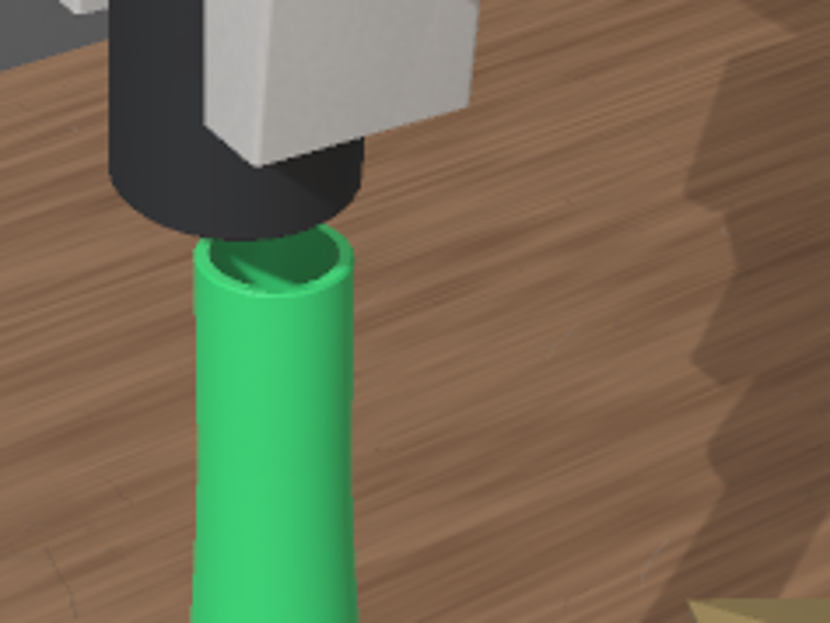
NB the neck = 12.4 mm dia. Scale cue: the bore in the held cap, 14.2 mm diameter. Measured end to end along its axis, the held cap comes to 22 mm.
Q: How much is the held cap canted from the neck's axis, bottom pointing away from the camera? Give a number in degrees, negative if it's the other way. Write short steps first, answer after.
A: Bottom at [234, 170]
10 mm back along its center line: [238, 57]
If it were straight, that would be at [233, 52]
The difference has a component of 4.2 px towards the camera
At about 6.13 px/mm, that's 4.2 / 6.13 = 0.7 mm
Its top leans asin(0.7 / 10) = 4° that way, so its bottom points away from the camera
Answer: 4

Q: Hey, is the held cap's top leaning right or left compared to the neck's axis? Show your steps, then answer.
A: Bottom at [234, 170]
10 mm back along its center line: [238, 57]
If it were straight, that would be at [233, 52]
The difference has a component of 4.4 px right
At about 13.57 px/mm, that's 4.4 / 13.57 = 0.3 mm
Its top leans asin(0.3 / 10) = 2° that way, so its bottom points left
Answer: right

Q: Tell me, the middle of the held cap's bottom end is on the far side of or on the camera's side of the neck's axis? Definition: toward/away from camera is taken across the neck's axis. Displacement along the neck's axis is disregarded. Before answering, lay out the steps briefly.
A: Bottom at [234, 170], neck at [274, 252]
Gap along the axis ≈ 8.4 mm
Pushed straight on, it lands at [235, 266]
Its miss has a component of 14.2 px towards the camera
Scale that way ≈ 6.77 px/mm
Offset = 14.2 / 6.77 = 2.1 mm
Answer: camera's side
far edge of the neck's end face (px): [273, 212]
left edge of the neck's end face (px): [194, 252]
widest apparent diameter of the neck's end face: 160 px
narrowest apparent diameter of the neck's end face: 83 px
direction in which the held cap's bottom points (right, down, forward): [0.02, 0.88, 0.47]
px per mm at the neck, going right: 13.0
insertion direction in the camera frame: [0.04, 0.91, 0.41]
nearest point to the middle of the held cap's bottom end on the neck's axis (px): [273, 157]
